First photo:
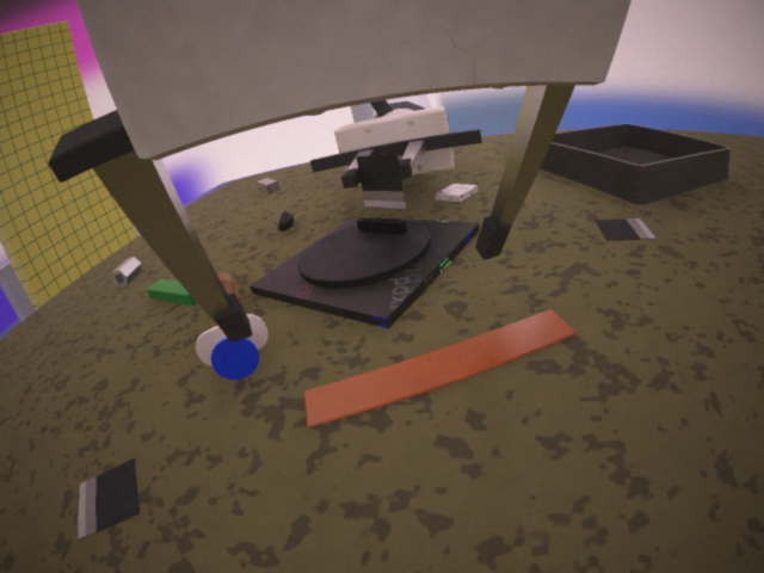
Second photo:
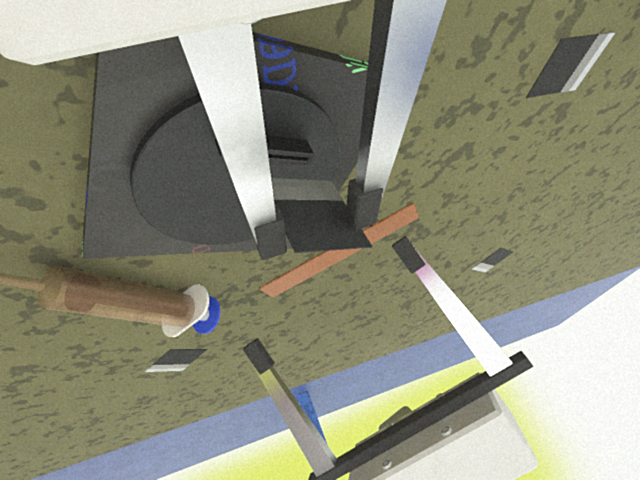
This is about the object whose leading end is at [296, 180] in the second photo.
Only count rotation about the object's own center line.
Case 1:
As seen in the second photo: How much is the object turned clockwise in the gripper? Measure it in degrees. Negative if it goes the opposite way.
+27

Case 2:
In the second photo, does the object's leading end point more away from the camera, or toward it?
away

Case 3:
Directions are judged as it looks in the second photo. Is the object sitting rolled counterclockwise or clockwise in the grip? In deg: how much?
27 degrees clockwise
